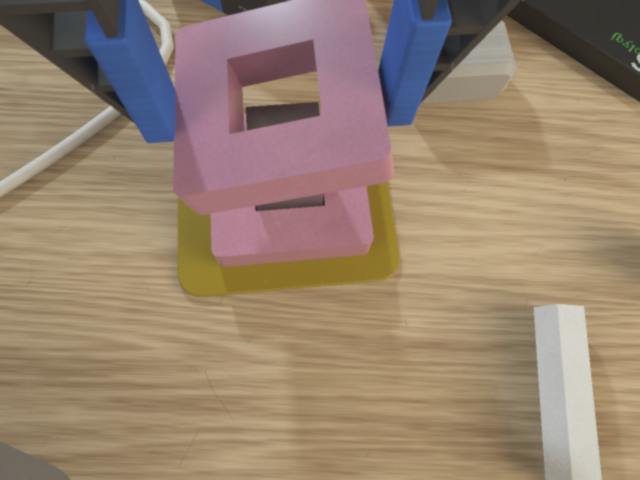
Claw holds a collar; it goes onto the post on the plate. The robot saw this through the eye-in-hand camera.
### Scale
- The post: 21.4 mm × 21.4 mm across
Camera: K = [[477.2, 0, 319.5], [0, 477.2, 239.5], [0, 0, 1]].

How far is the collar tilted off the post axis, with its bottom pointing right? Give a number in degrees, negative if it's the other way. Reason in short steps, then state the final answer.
Bottom at [284, 113]
10 mm back along its center line: [274, 90]
If it were straight, that would be at [283, 90]
The difference has a component of 9.0 px left
At about 3.99 px/mm, that's 9.0 / 3.99 = 2.3 mm
Its upper end leans asin(2.3 / 10) = 13° that way, so its bottom points right
Answer: +13
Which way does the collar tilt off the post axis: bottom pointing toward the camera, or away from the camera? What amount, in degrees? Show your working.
Bottom at [284, 113]
10 mm back along its center line: [274, 90]
If it were straight, that would be at [283, 90]
The difference has a component of 1.2 px away from the camera
At about 3.36 px/mm, that's 1.2 / 3.36 = 0.4 mm
Its upper end leans asin(0.4 / 10) = 2° that way, so its bottom points toward the camera
Answer: 2 degrees toward
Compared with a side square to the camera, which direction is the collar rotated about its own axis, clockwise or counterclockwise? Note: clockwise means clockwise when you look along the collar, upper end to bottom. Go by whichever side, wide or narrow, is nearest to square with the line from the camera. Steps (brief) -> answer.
Across its bottom, its midline runs from [194, 131] to [380, 93]
Square to the camera, that would run from [198, 154] to [372, 71]
So it's rolled about 17° clockwise
Answer: Clockwise
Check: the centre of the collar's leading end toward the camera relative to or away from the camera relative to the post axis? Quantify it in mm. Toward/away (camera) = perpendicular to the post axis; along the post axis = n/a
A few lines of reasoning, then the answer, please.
Bottom at [284, 113], post at [284, 136]
Gap along the axis ≈ 8.3 mm
Pushed straight on, it lands at [285, 129]
Its miss has a component of 6.3 px away from the camera
Scale that way ≈ 3.05 px/mm
Offset = 6.3 / 3.05 = 2.1 mm
Answer: 2.1 mm away
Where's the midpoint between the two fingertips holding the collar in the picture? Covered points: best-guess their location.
[279, 108]
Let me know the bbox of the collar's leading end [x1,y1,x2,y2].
[194, 17, 395, 216]
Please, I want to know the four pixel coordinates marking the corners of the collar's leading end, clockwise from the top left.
[194, 57], [367, 17], [395, 181], [194, 216]
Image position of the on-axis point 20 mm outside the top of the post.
[281, 93]
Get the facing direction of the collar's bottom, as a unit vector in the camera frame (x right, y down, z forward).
[0.20, 0.33, 0.92]
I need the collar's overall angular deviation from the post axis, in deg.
13
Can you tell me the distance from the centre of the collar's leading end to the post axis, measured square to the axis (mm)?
2.1
